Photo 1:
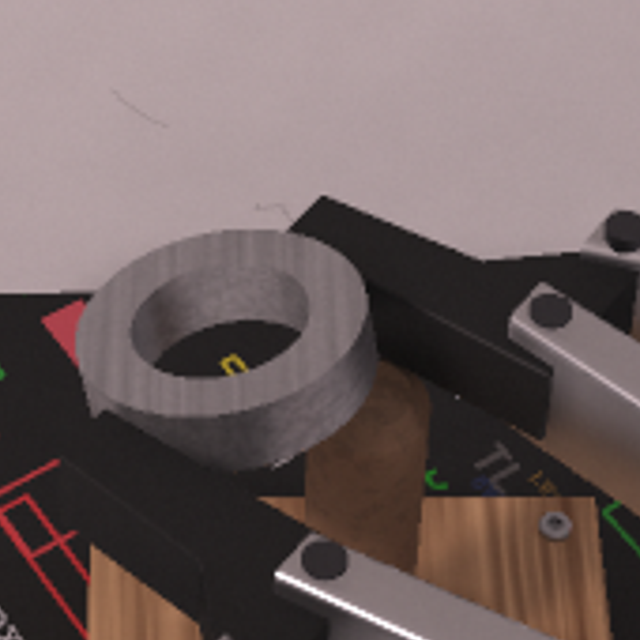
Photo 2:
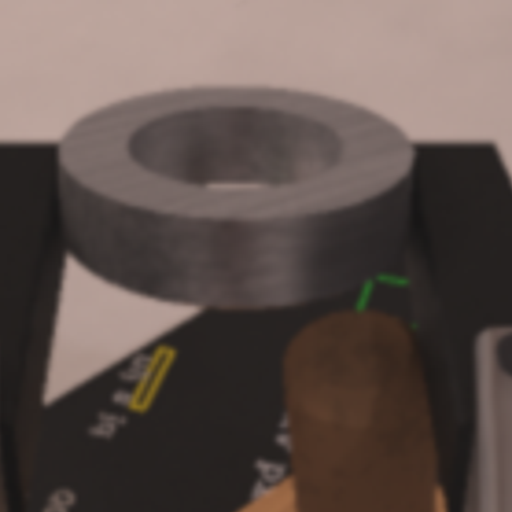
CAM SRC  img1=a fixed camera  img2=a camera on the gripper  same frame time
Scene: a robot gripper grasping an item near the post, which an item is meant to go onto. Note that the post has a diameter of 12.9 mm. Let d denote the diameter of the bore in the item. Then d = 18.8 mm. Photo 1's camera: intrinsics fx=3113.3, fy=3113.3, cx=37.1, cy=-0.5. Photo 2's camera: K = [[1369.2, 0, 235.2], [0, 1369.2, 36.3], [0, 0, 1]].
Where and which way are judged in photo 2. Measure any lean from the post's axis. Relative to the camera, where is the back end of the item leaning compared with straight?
Away from the camera
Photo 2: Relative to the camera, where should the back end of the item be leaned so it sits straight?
Toward the camera
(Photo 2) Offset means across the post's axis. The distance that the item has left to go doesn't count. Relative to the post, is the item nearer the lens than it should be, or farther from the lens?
Farther
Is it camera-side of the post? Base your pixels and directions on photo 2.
No.
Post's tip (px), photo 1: [370, 393]
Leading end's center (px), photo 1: [233, 377]
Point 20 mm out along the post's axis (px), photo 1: [377, 275]
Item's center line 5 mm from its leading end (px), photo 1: [224, 340]
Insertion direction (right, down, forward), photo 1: [0.04, 0.69, 0.72]
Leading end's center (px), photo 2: [235, 226]
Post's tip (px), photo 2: [358, 349]
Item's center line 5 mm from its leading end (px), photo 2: [236, 173]
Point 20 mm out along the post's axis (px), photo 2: [350, 163]
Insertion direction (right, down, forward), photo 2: [0.08, 0.83, 0.56]
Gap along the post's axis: 4.9 mm
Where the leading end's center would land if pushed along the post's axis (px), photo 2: [239, 266]
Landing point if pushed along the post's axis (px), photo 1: [232, 405]
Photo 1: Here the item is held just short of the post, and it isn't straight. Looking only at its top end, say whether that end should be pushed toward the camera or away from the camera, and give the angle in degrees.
Toward the camera, 14°
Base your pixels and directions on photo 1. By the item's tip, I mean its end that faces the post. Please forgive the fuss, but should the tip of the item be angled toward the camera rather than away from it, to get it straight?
No
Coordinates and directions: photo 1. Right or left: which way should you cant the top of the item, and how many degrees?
Right, 11 degrees
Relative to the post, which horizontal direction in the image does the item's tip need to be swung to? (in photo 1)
Left
